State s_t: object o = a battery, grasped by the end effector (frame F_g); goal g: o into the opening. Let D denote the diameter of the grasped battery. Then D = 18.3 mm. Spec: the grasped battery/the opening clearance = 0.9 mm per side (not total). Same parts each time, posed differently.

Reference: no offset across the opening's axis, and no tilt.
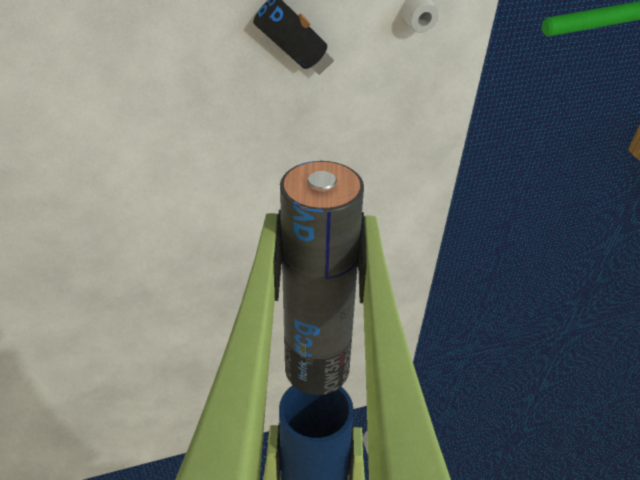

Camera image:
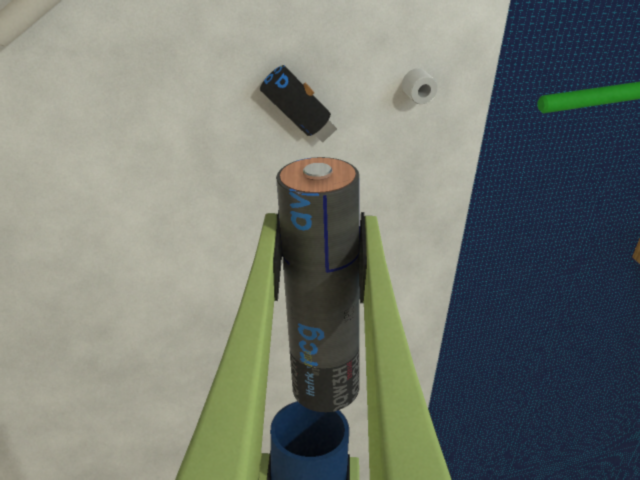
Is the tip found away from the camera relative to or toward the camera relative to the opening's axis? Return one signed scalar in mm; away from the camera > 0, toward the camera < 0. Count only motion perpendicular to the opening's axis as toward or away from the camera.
0
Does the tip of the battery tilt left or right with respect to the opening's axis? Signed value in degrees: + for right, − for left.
3
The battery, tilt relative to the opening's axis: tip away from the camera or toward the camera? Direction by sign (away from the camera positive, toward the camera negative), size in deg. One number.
1
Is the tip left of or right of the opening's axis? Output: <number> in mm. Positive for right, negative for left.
4
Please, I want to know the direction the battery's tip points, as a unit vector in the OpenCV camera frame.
[0.03, 0.84, 0.54]

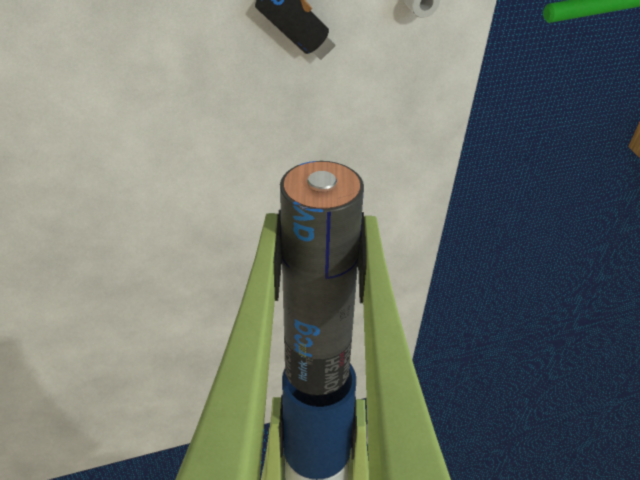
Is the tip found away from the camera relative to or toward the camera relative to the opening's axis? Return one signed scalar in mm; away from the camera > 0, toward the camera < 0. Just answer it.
-6
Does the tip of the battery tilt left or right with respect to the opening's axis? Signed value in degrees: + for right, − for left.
0
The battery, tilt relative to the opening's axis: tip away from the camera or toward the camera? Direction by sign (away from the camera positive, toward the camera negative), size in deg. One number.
0
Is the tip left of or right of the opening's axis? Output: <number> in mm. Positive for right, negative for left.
-1
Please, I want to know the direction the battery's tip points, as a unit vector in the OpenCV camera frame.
[-0.02, 0.75, 0.67]

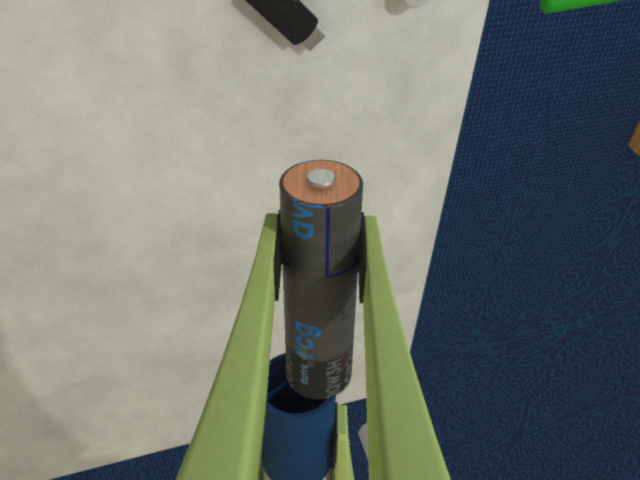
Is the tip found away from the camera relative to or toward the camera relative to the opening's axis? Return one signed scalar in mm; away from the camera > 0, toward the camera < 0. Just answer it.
1
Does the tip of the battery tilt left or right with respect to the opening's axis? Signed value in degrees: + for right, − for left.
1
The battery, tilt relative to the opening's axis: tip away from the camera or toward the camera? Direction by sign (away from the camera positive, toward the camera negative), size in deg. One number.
-2
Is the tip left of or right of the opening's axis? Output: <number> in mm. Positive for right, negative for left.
6
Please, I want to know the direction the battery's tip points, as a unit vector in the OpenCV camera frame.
[-0.01, 0.77, 0.64]

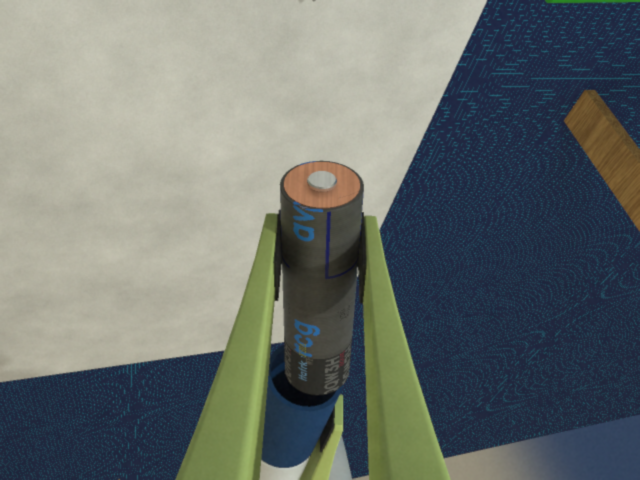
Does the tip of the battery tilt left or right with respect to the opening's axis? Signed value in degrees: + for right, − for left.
12
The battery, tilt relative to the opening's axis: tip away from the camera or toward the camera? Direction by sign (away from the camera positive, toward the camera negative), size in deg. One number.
-3
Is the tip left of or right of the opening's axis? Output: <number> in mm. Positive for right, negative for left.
3
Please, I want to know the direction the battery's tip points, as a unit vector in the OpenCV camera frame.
[-0.02, 0.75, 0.67]

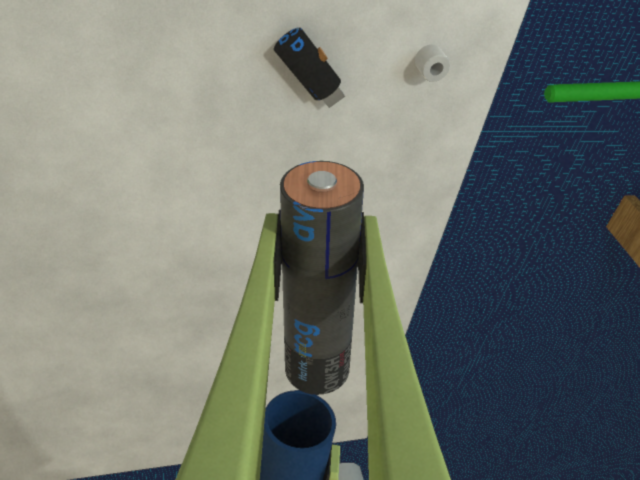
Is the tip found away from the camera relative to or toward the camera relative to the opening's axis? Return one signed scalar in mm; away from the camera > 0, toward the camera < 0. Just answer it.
-1
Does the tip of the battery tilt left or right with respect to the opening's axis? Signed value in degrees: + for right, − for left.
6
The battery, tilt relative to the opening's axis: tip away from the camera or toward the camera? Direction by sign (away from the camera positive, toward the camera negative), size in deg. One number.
4
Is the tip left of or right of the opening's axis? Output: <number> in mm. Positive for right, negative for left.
2
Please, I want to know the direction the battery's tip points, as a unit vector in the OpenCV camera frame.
[-0.02, 0.75, 0.67]

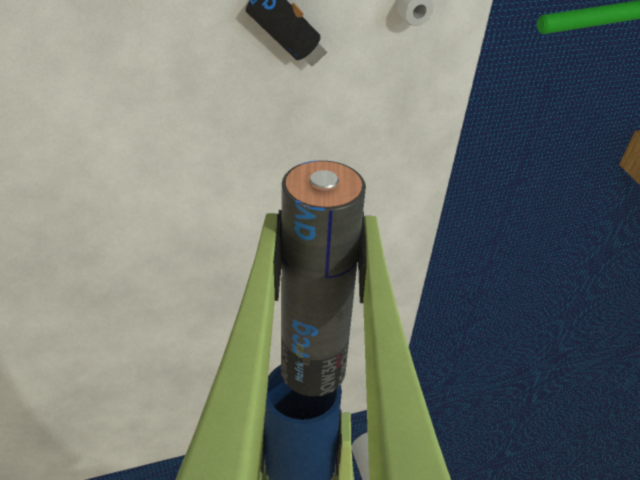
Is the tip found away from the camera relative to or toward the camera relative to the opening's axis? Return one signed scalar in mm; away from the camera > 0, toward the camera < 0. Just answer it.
1
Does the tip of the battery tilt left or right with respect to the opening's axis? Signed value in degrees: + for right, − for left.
0
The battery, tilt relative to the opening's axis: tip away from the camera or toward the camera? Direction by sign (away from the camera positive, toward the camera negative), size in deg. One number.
1
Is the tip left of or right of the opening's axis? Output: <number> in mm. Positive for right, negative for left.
3
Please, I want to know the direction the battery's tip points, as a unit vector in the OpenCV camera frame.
[-0.04, 0.75, 0.66]
